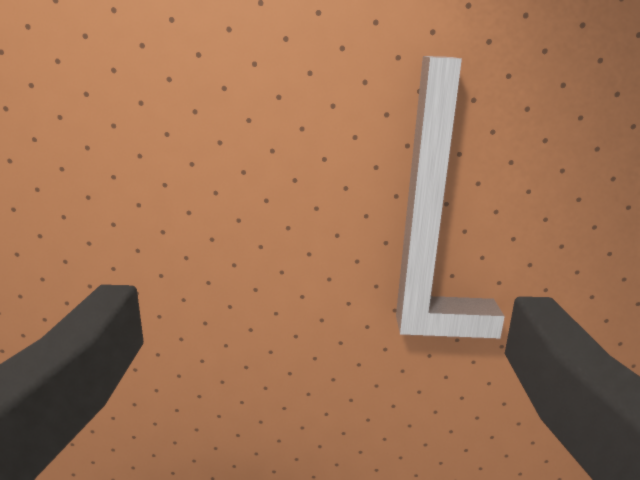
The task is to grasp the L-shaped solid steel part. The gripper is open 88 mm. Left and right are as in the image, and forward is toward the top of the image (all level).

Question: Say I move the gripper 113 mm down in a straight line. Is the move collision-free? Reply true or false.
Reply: true
